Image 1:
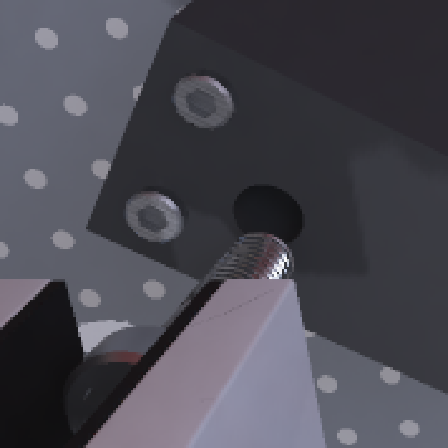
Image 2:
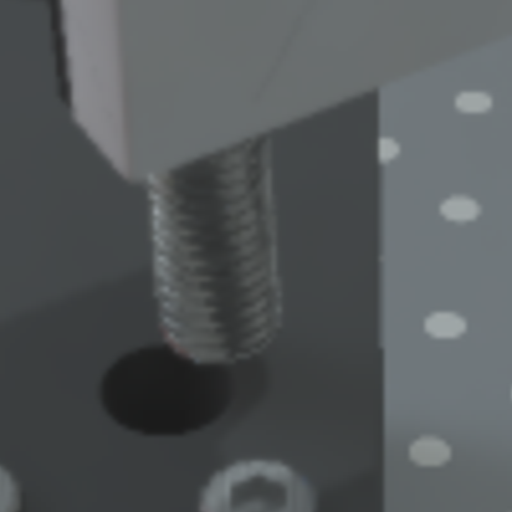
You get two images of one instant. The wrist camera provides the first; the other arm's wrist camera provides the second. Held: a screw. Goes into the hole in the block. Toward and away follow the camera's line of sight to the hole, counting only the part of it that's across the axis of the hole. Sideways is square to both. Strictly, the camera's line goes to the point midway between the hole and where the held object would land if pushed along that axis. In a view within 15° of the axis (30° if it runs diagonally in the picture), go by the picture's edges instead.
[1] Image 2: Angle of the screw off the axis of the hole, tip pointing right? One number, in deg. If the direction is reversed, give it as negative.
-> 2
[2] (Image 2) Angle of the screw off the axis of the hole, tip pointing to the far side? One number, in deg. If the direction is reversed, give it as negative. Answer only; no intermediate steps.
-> 1
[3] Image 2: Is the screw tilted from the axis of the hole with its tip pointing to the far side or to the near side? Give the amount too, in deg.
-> Far side, 1°
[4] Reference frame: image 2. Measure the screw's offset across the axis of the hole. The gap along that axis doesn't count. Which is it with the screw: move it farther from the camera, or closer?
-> Move it closer to the camera, 1.4 mm.
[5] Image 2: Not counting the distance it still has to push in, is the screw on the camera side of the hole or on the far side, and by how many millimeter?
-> On the far side, 1.4 mm.
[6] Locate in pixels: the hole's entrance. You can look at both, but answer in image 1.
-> x=268, y=215
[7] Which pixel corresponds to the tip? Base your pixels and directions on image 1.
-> x=264, y=258
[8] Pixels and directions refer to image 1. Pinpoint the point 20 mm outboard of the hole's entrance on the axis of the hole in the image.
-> x=182, y=325
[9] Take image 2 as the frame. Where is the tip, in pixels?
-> x=220, y=325
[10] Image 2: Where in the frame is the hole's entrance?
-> x=166, y=389
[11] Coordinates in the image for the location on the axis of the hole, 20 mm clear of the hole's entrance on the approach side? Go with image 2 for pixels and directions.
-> x=147, y=62
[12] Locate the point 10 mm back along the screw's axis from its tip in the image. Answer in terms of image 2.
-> x=207, y=168
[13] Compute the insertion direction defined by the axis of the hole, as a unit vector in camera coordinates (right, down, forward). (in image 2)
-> [0.06, 0.84, 0.54]
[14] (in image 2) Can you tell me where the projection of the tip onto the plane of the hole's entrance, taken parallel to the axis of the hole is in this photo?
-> x=222, y=367
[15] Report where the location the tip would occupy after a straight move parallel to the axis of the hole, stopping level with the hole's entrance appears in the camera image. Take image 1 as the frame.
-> x=274, y=244
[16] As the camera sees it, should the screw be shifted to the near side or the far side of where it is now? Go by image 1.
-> the near side
